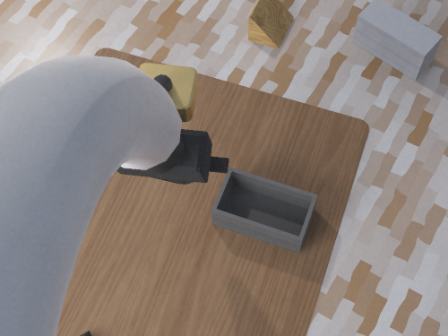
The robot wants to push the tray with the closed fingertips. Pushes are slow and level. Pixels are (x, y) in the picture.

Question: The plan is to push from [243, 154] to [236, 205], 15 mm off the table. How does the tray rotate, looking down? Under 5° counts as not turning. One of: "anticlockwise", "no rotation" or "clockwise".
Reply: anticlockwise
